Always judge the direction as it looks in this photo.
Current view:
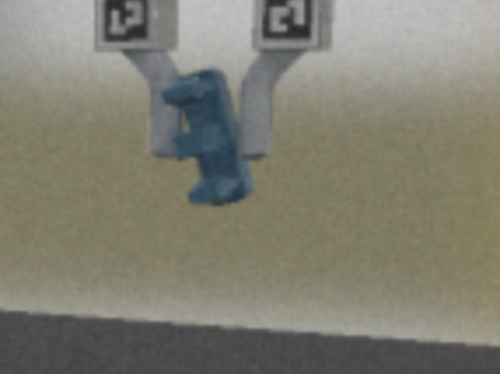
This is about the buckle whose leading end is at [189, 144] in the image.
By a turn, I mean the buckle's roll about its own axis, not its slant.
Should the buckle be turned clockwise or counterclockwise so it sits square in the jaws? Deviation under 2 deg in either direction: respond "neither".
Clockwise

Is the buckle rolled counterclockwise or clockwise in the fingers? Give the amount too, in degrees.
Counterclockwise, 17 deg

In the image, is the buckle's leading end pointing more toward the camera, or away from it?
Toward
